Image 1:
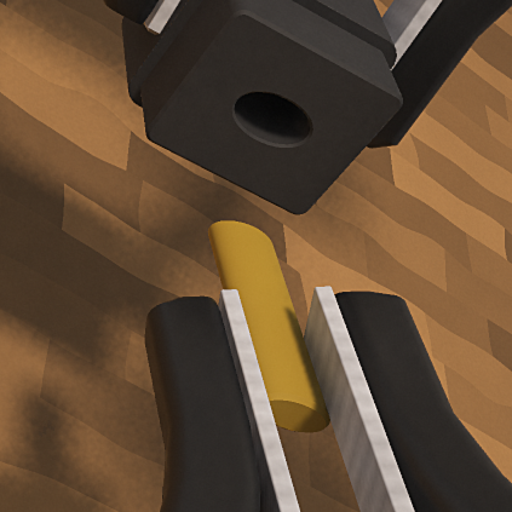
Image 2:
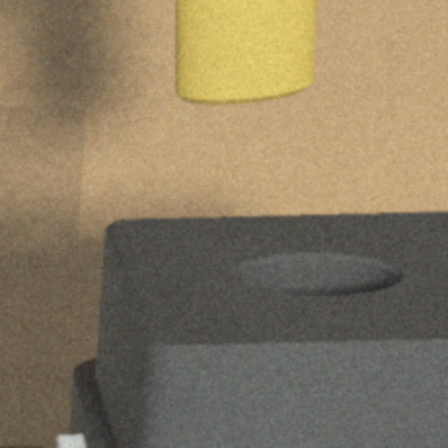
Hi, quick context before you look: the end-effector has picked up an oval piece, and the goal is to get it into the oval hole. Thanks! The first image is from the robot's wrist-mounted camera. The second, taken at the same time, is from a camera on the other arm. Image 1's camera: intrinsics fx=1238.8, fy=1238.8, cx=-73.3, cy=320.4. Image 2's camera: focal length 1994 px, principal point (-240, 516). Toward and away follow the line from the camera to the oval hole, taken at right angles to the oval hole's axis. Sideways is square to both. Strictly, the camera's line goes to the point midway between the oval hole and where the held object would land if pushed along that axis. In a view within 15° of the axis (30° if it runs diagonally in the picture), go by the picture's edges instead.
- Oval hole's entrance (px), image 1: (272, 119)
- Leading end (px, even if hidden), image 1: (239, 237)
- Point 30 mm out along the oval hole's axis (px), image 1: (315, 278)
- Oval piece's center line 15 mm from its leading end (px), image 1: (265, 322)
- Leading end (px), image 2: (244, 93)
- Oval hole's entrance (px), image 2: (316, 274)
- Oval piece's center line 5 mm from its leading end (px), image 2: (245, 17)
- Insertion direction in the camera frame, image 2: [0.03, 0.85, 0.52]
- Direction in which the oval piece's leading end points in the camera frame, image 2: [0.11, 0.85, 0.52]
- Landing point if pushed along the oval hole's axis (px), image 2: (232, 202)
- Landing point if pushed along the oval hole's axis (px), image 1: (232, 201)
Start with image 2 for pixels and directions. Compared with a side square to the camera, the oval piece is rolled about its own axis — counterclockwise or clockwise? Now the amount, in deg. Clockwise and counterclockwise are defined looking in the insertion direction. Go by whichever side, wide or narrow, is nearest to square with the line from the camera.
12° counterclockwise
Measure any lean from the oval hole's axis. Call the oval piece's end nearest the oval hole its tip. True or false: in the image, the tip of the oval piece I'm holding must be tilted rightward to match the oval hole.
False
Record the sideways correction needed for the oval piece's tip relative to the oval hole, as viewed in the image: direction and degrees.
Left, 4°
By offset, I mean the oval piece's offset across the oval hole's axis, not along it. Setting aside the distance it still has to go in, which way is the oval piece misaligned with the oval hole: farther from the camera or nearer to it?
Farther
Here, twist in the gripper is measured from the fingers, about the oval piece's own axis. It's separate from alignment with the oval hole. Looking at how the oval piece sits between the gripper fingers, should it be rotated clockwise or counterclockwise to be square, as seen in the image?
Counterclockwise
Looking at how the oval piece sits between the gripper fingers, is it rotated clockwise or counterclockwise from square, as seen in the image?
Clockwise
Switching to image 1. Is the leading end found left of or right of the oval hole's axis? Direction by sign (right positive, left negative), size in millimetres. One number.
-6.6
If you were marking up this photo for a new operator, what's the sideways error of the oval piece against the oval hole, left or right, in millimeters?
Left, 6.6 mm
